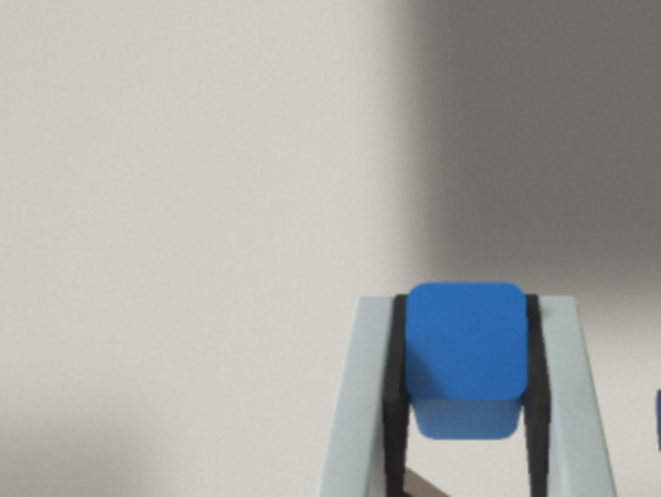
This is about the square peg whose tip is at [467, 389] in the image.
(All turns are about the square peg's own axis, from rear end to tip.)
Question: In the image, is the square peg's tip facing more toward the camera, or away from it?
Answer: Away

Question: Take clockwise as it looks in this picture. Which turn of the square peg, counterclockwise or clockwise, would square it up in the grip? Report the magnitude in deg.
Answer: 0 degrees
